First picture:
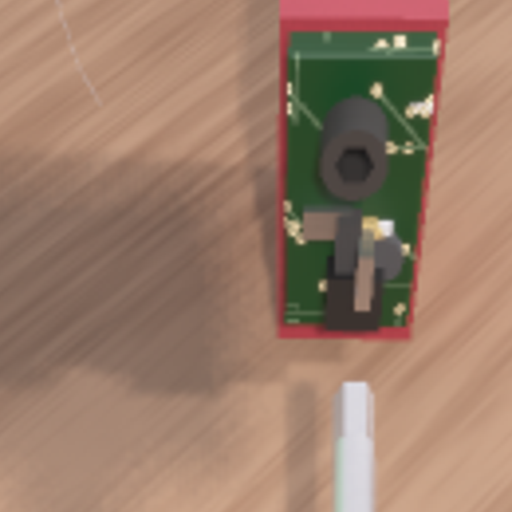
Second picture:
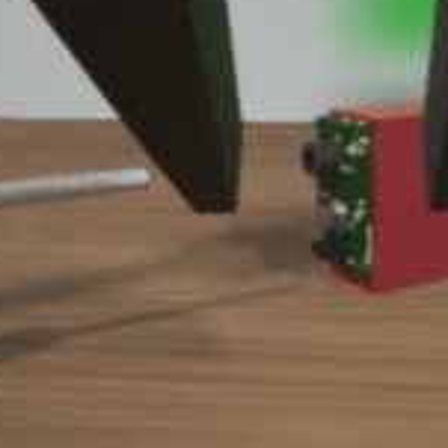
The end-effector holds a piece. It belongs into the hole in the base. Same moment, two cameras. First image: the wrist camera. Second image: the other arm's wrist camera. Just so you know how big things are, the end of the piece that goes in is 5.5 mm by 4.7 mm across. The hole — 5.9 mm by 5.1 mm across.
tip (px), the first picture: [354, 395]
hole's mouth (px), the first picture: [354, 166]
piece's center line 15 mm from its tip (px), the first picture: [353, 480]
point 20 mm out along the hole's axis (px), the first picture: [354, 258]
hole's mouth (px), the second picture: [309, 159]
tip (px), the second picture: [146, 178]
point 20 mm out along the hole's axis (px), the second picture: [243, 167]
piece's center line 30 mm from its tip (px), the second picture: [19, 193]
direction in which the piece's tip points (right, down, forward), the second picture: [0.85, -0.14, 0.51]
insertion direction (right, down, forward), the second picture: [0.85, -0.14, 0.51]
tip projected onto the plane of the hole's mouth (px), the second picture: [309, 160]
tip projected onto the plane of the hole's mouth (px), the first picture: [354, 167]

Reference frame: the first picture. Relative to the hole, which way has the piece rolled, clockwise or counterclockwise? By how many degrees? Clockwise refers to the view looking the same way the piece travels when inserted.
0 degrees
